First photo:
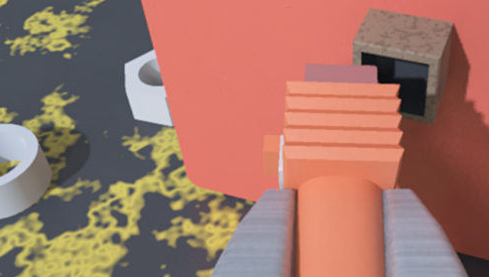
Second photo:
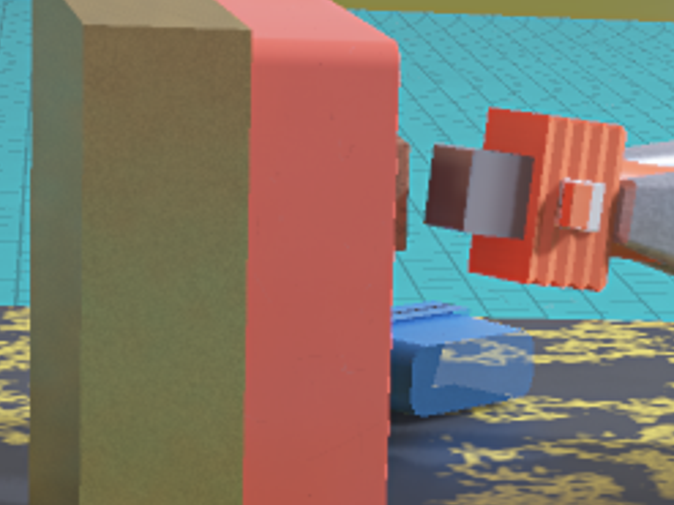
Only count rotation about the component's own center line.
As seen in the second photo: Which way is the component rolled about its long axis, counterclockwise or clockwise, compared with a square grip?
Counterclockwise

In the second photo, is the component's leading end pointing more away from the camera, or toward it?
Toward

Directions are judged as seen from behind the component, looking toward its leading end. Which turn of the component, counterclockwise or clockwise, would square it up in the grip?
Counterclockwise

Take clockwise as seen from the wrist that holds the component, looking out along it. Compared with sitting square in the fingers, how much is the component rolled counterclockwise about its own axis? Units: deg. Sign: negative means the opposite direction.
-2.7
